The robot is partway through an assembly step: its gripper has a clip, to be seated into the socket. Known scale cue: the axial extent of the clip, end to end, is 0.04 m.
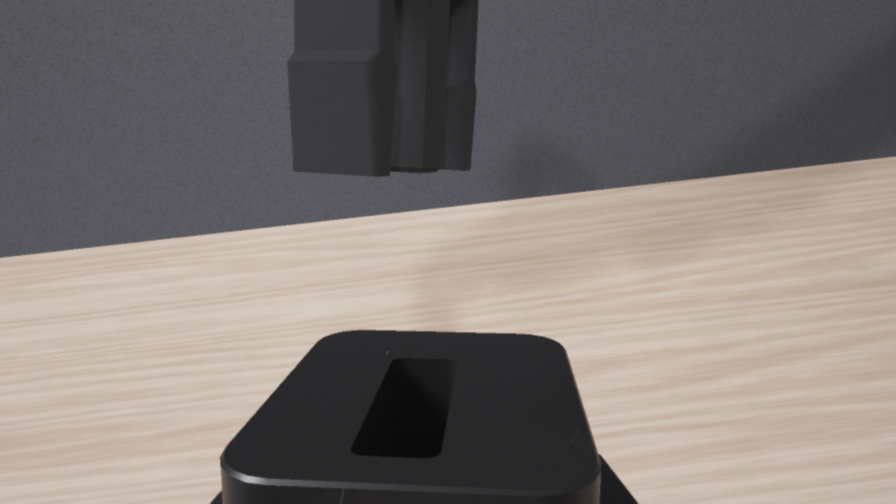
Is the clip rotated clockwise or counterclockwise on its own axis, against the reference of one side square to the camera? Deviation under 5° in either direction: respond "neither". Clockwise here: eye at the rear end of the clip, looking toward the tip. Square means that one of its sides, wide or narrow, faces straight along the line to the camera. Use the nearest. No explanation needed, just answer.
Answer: Clockwise
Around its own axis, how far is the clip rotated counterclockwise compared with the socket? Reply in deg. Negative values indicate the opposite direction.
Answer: -16
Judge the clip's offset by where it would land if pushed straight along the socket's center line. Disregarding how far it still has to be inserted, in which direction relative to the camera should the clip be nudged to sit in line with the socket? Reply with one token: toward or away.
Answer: away
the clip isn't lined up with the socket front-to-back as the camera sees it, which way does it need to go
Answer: back, away from the camera
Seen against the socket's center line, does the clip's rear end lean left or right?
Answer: Right
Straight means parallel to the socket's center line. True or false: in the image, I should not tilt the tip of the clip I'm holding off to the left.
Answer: True
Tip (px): (394, 170)
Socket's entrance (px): (412, 399)
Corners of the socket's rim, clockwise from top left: (393, 357), (458, 359), (440, 459), (347, 455)
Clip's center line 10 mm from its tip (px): (397, 59)
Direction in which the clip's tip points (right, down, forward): [-0.04, 0.99, 0.16]
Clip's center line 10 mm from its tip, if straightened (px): (393, 59)
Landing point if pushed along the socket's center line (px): (397, 414)
